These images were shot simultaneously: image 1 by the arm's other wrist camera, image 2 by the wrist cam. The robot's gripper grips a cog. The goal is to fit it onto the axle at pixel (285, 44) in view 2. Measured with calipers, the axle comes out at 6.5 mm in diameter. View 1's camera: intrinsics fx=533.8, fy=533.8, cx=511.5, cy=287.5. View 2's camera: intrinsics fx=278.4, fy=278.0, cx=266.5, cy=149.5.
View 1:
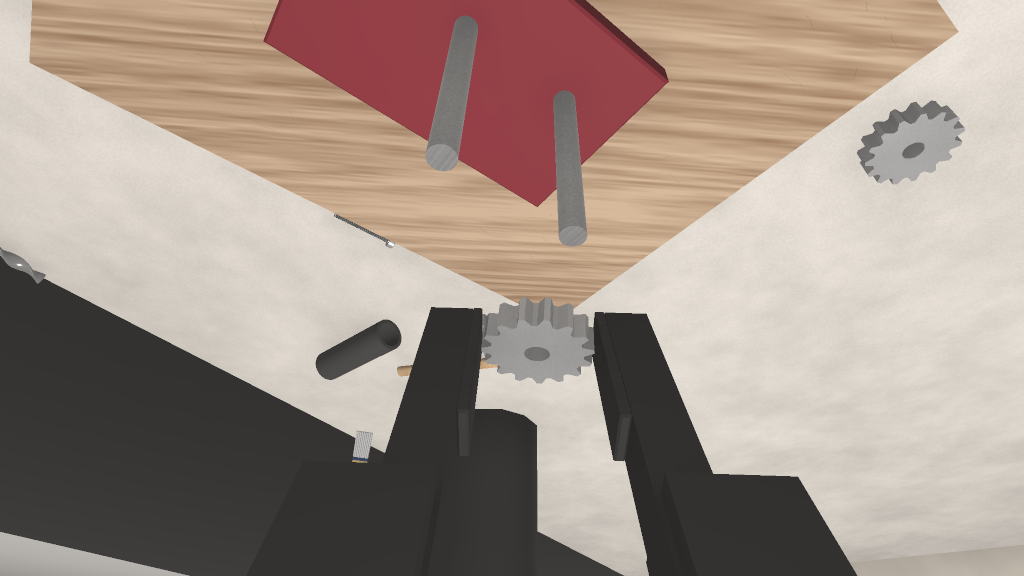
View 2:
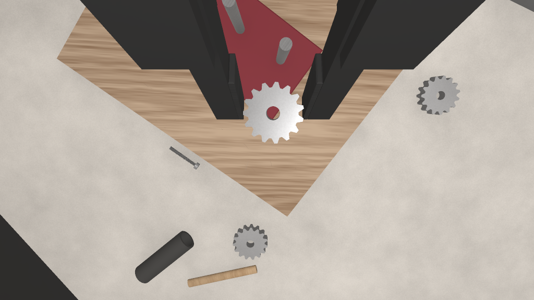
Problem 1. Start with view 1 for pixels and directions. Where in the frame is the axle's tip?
[573, 236]
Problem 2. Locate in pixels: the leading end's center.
[538, 331]
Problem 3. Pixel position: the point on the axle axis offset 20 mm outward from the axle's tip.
[577, 305]
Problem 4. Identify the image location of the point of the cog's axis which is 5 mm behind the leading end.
[537, 347]
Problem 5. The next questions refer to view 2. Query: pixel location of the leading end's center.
[273, 112]
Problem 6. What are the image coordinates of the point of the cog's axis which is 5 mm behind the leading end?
[273, 113]
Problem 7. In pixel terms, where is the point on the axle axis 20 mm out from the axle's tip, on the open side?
[288, 35]
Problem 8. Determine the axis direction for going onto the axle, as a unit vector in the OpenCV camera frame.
[0.00, -0.18, 0.98]
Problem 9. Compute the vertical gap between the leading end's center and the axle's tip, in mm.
2.5 mm
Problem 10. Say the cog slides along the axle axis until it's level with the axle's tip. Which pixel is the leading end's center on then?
[273, 112]
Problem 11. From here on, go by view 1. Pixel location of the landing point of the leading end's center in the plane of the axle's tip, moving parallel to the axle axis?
[538, 324]
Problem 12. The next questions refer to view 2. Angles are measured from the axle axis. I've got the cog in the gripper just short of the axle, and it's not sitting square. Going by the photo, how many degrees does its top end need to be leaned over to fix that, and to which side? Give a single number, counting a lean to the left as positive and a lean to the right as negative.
-3°
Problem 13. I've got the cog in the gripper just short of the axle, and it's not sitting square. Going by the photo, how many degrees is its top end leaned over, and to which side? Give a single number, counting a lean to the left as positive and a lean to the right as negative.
3°
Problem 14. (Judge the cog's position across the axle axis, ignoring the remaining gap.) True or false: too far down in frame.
True
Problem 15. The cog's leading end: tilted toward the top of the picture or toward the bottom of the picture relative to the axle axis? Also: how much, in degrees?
0°
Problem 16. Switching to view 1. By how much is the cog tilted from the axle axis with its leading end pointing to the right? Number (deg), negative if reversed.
+3
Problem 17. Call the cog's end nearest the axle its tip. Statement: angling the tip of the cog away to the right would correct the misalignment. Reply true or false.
false
